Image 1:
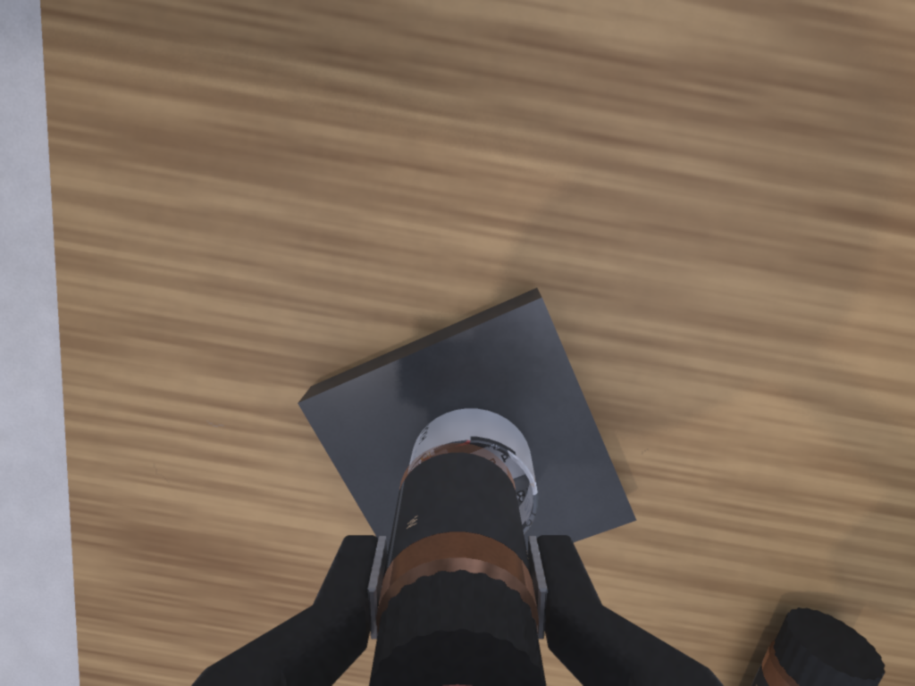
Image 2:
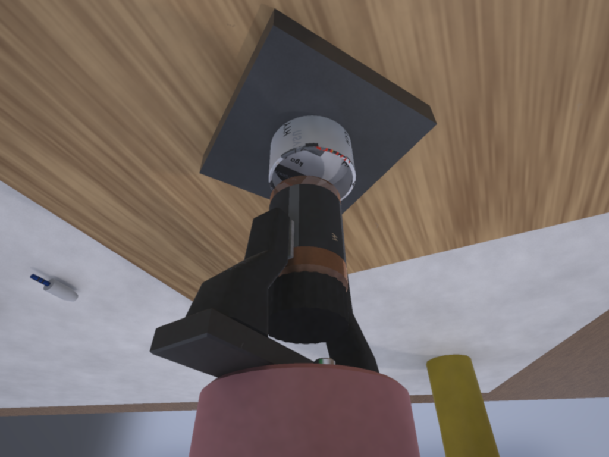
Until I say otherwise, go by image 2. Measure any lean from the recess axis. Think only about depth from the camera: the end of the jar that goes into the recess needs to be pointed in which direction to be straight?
Toward the camera

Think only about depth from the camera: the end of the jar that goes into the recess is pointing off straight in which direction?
Away from the camera

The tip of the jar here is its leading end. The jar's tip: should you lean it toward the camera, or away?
toward

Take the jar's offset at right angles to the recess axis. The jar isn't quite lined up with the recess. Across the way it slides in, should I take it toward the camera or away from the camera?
toward

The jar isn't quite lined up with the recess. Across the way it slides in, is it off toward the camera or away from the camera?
away

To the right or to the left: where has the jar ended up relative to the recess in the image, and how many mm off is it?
To the left, 3.1 mm

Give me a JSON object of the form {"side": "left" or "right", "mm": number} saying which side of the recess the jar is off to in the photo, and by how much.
{"side": "left", "mm": 3.1}
